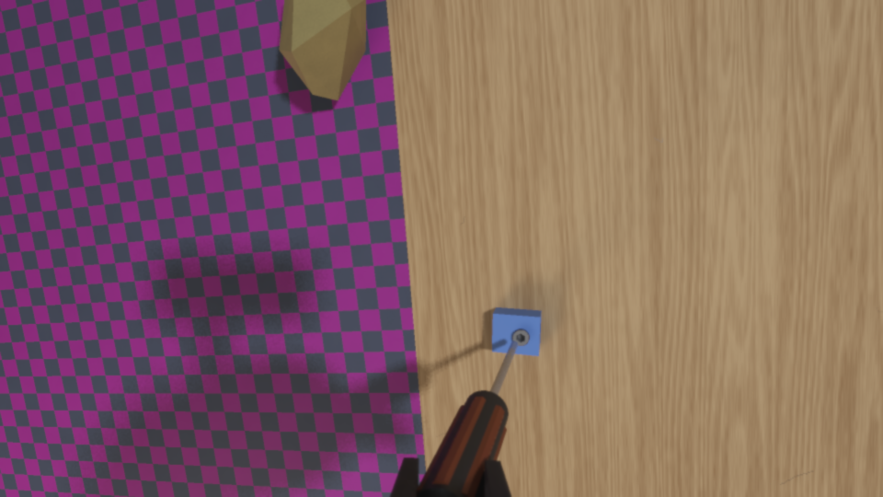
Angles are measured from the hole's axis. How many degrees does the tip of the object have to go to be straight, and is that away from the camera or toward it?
4.6°, away from the camera
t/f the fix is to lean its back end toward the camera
true
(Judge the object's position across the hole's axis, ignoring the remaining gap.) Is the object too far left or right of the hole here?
left
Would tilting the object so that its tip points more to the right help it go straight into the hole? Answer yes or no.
no
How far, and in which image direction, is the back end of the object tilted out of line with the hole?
2.8° to the left
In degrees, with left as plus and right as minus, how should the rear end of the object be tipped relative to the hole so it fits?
-2.8°
